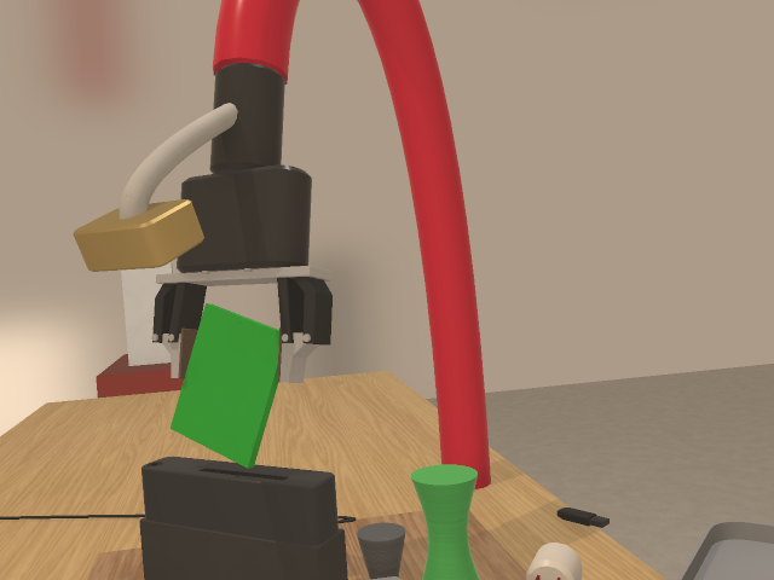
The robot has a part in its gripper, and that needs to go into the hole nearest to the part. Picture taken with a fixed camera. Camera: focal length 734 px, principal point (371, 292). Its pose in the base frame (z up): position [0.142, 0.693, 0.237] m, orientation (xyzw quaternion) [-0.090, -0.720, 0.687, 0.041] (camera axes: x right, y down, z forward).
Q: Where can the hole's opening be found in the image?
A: (242, 473)
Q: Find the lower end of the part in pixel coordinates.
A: (210, 447)
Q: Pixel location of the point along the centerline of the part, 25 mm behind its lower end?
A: (221, 409)
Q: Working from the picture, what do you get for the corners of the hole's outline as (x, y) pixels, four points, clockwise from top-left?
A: (198, 470), (205, 468), (289, 477), (283, 480)
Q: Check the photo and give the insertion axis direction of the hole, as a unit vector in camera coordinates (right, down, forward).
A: [0.07, 1.00, 0.05]
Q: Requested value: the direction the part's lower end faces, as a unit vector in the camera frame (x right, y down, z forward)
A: [-0.28, 0.96, 0.05]
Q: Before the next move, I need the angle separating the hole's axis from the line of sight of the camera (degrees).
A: 74
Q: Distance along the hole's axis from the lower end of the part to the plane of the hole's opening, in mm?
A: 17.7 mm
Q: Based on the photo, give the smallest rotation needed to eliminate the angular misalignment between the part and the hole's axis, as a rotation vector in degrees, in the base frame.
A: [4, 20, 0]
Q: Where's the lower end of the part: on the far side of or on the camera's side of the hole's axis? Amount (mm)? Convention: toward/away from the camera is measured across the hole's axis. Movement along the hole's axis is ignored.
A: Unclear from this view: somewhere between 2.0 mm to the camera's side and 10.0 mm to the far side. I'd look again from closer, or from another side.
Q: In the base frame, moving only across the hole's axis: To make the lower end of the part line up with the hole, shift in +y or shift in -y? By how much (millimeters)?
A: Hard to tell from this view: probably between 3.0 mm -y and 9.0 mm +y. A closer look or another angle would help.
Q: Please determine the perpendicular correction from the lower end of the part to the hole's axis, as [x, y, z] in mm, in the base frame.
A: [-18.6, 5.2, 0.0]
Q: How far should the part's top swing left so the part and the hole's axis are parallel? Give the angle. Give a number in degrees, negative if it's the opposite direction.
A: +20
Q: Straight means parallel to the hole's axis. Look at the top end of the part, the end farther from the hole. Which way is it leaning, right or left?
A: Right
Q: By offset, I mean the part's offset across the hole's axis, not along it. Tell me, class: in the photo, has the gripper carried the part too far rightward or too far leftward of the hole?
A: It has carried it too far leftward.
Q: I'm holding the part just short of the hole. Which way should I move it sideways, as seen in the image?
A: Right.
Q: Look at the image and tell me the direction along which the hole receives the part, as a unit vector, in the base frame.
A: [0.00, 0.00, -1.00]
